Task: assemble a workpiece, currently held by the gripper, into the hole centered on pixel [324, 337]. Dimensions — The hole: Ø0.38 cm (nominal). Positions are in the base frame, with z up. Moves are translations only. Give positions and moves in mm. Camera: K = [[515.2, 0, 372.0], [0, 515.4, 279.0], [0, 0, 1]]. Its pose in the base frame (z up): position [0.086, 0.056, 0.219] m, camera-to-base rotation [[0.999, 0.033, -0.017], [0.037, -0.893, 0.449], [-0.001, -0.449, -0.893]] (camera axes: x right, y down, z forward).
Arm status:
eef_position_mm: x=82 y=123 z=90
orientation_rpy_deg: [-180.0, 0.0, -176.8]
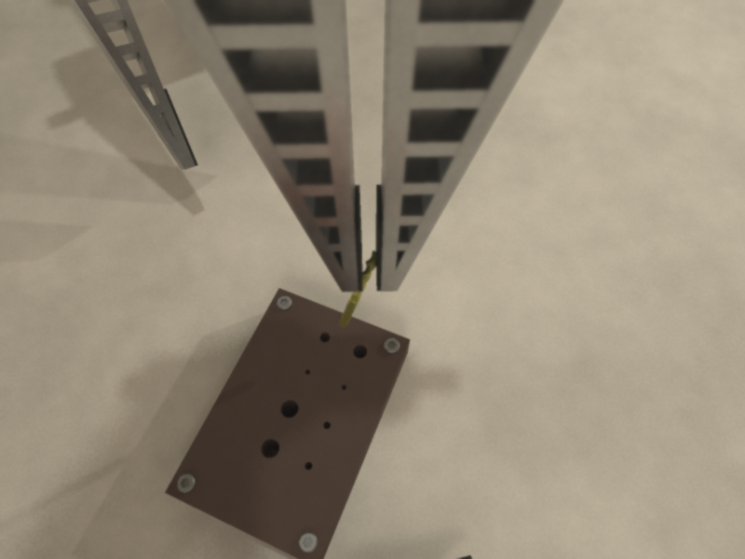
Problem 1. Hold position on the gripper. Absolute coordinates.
x=82 y=123 z=90
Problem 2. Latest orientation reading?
[-180.0, 0.0, -176.8]
